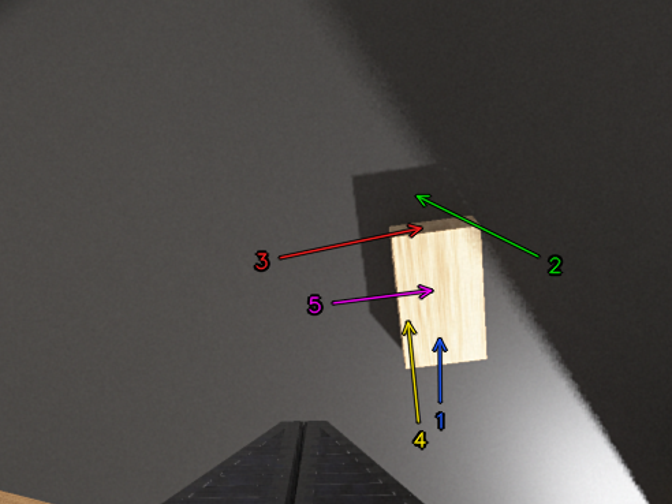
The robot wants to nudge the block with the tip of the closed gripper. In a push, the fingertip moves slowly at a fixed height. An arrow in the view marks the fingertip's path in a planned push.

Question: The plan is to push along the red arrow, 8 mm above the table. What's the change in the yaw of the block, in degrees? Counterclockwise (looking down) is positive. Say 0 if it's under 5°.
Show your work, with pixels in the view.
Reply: The push goes from [280, 257] to [420, 228].
In the view, it goes mostly right.
The center of mass is at [438, 293].
The push's line passes above the center of mass.
Pushing right, above the center of mass, turns it clockwise.
Answer: -29
